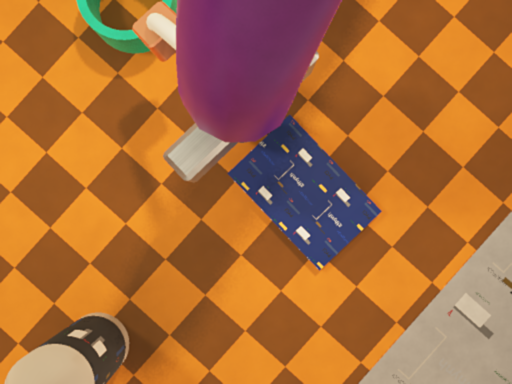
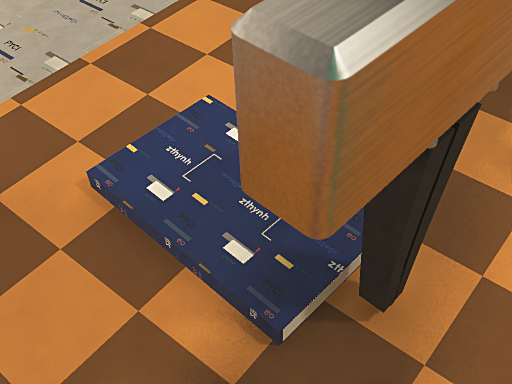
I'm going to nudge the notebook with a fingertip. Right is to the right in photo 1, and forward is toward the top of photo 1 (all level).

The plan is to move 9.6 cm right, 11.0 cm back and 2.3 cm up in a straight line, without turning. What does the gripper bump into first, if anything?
The notebook
